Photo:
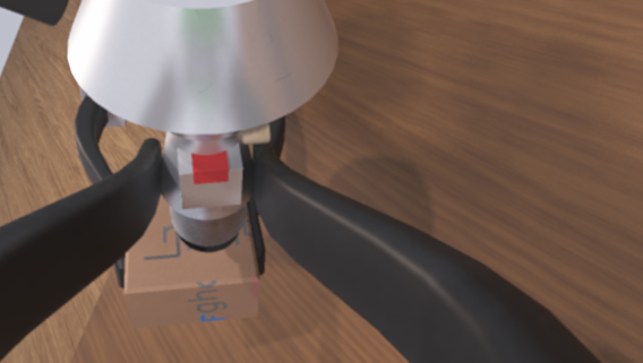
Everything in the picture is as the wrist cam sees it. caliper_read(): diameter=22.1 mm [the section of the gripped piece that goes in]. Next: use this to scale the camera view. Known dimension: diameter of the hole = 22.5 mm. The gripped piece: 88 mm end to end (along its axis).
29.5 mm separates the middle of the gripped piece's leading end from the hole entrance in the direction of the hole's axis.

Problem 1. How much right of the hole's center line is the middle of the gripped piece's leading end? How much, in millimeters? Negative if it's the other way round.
0
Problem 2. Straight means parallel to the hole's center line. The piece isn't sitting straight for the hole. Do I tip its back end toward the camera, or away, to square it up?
Away
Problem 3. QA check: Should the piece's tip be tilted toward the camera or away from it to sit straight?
The tip should be tilted 5° toward the camera.
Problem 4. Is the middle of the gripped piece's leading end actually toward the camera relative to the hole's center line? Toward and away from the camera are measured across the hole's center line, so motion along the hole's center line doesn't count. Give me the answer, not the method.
Yes
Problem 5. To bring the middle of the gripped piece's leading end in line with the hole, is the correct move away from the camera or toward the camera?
Away
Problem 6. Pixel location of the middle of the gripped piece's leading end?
(208, 213)
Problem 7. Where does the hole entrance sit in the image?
(208, 224)
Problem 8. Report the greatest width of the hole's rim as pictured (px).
63
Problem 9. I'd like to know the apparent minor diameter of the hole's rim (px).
53
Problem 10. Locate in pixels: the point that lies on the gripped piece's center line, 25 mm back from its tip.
(206, 162)
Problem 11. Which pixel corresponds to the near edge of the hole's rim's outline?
(209, 252)
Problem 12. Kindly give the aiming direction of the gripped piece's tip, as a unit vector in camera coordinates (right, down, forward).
[0.01, 0.70, 0.71]
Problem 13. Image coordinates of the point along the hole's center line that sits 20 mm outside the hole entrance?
(207, 188)
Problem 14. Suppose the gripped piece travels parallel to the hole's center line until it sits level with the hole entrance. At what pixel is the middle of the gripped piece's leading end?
(209, 268)
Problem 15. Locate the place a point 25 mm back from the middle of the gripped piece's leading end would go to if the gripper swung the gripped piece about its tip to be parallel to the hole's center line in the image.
(206, 156)
